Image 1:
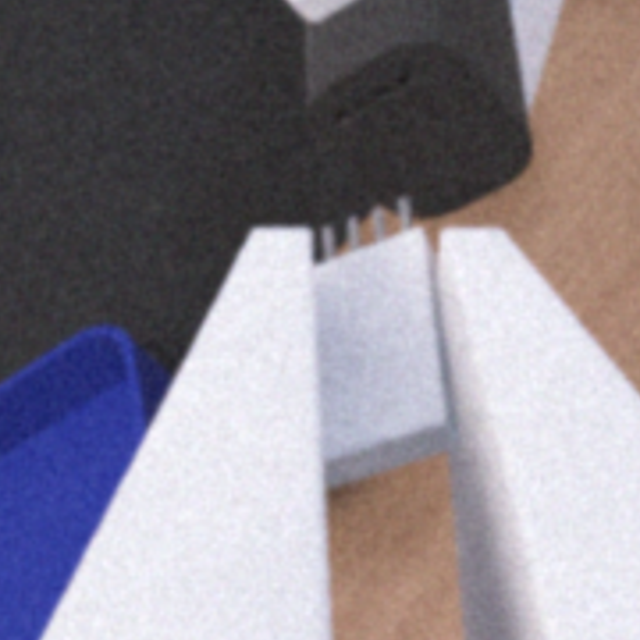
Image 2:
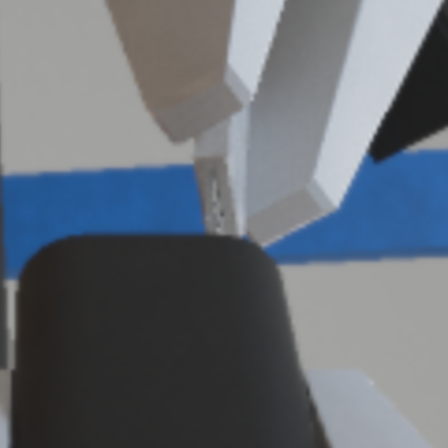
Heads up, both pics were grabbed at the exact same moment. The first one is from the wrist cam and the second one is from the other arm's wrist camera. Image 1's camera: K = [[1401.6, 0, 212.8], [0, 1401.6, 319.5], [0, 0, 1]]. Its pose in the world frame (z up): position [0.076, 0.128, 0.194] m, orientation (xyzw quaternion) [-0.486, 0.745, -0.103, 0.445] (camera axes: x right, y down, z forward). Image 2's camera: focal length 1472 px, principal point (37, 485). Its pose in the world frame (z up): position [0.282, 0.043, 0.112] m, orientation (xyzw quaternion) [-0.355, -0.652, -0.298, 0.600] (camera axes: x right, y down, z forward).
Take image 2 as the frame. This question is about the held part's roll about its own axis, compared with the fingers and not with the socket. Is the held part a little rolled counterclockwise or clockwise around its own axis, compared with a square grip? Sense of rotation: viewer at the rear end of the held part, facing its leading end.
Counterclockwise
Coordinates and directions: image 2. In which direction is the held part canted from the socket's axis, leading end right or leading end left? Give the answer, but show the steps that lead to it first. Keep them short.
Leading end at (215, 246)
20 mm back along its center line: (223, 129)
If it were straight, that would be at (200, 146)
The difference has a component of 25.4 px right
At about 9.48 px/mm, that's 25.4 / 9.48 = 2.7 mm
Its rear end leans asin(2.7 / 20) = 8° that way, so its leading end points left
Answer: Left
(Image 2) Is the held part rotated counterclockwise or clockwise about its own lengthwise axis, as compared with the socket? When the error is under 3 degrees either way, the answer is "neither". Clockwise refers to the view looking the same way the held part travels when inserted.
Clockwise
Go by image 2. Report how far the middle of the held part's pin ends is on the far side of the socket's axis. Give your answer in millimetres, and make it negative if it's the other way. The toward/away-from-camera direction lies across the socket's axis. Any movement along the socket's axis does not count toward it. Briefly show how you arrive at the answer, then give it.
Image 2: leading end at (215, 246), socket at (228, 332)
Image 1: leading end at (366, 215), socket at (373, 98)
Let g be the gap along the axis, d the offset away from image 2's camera, and s the offset to the right in image 2
s ≈ 0.0 mm
In image 2 it looks 8.4 mm out along the axis: 0.59 g - 0.81 d = 8.4
In image 1 it looks 10.8 mm out along the axis: 0.65 g + 0.27 d - 0.71 s = 10.8
Solving: g = 16.1 mm, d = 1.3 mm
Answer: 1.3
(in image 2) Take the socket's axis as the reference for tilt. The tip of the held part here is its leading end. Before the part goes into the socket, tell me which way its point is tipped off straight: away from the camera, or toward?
Away
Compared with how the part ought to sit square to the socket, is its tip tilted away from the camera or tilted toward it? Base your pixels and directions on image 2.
Away from the camera
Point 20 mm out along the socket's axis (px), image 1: (380, 241)
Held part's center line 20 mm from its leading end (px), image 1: (378, 358)
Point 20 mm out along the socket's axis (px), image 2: (210, 214)
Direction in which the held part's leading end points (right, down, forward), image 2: [-0.12, 0.73, -0.67]
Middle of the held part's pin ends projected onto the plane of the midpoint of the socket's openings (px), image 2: (230, 344)
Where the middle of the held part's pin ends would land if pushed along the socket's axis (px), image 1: (361, 103)
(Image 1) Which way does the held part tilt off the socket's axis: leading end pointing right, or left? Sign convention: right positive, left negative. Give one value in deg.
-1
